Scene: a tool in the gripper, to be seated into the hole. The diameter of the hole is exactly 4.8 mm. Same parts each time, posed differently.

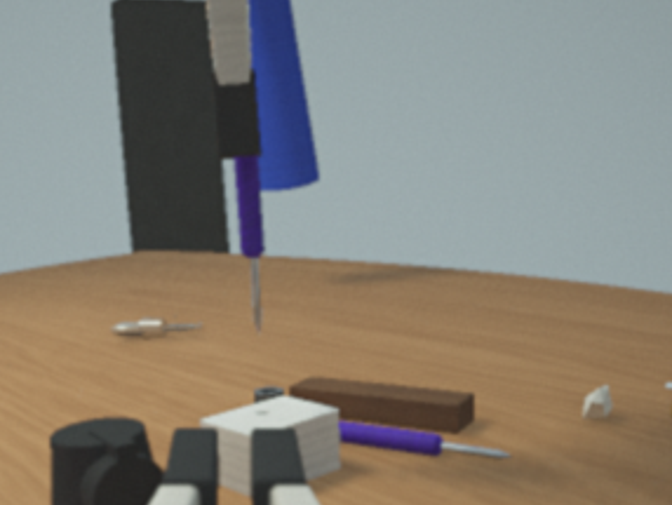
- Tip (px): (258, 335)
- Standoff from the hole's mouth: 26.0 mm

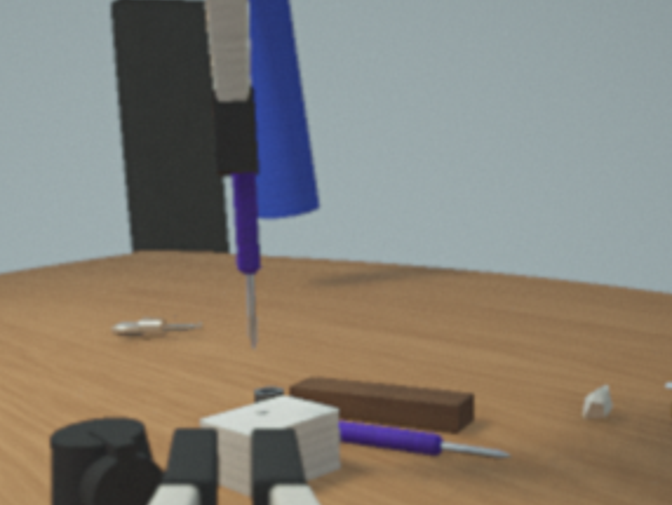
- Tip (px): (253, 351)
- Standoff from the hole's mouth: 20.7 mm

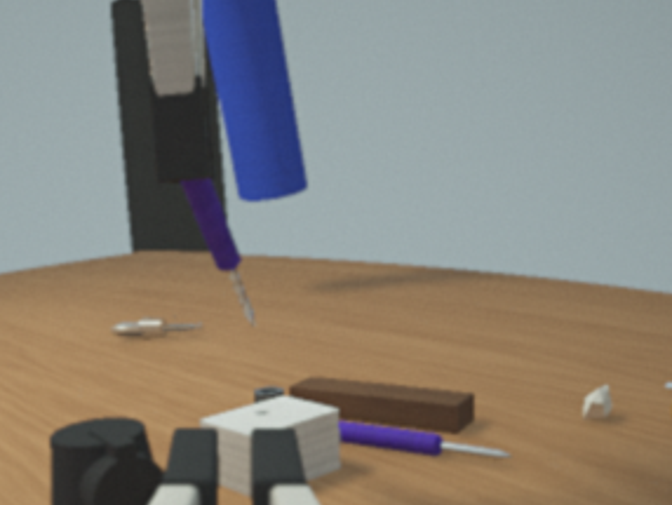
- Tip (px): (254, 326)
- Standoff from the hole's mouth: 29.7 mm

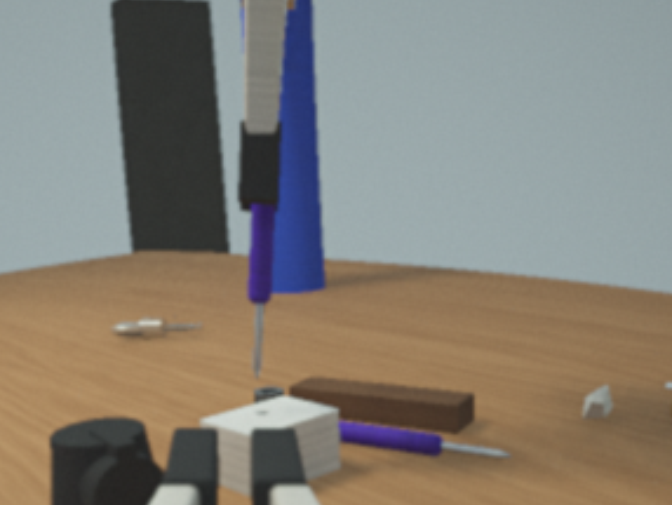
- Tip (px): (256, 380)
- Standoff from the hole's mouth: 10.6 mm

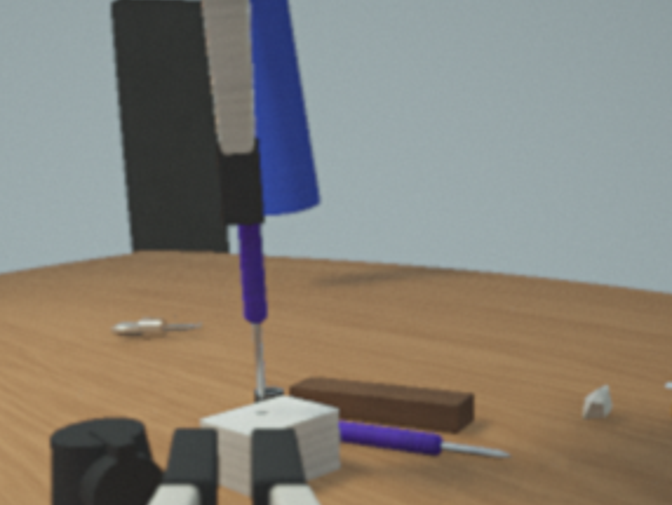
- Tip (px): (261, 398)
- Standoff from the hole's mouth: 4.7 mm

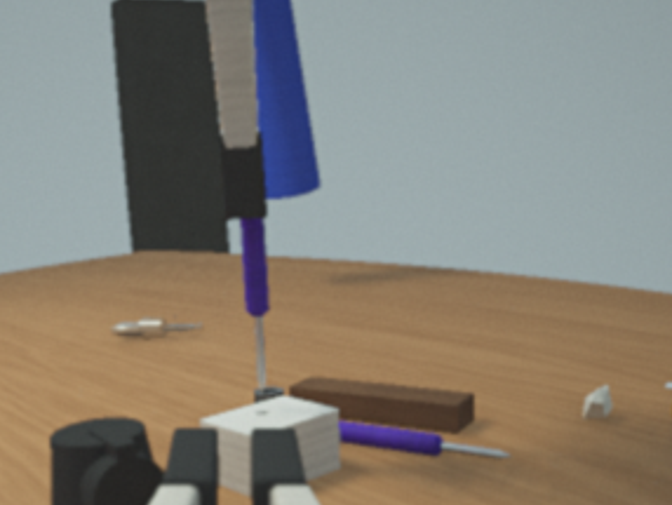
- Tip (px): (262, 391)
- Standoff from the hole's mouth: 6.9 mm

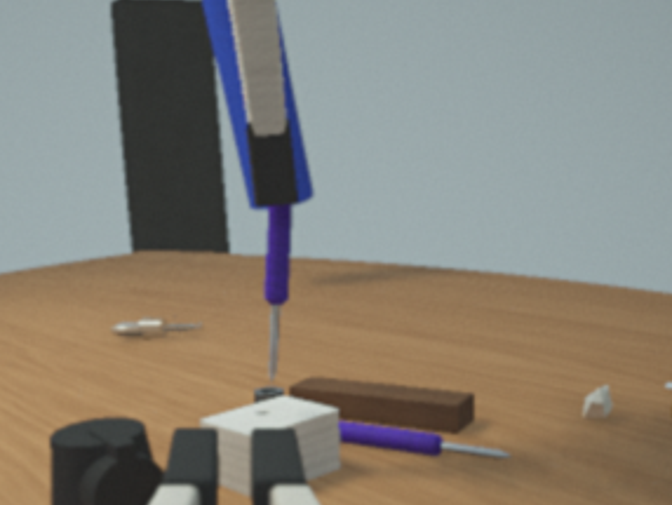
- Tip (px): (272, 383)
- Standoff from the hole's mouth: 10.9 mm

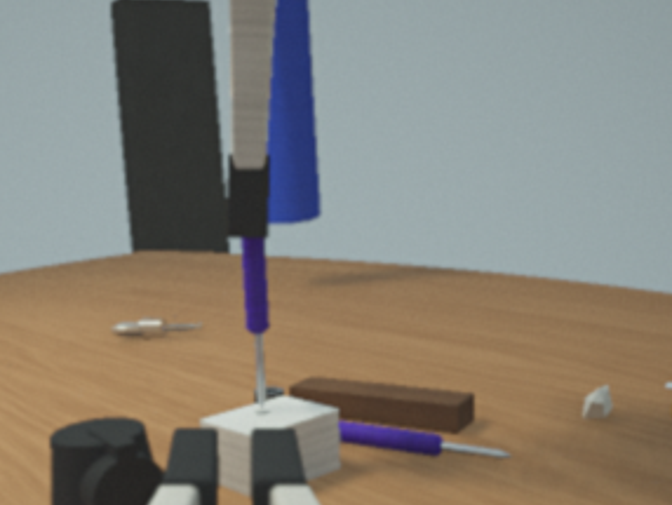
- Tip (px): (262, 408)
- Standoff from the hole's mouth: 0.5 mm
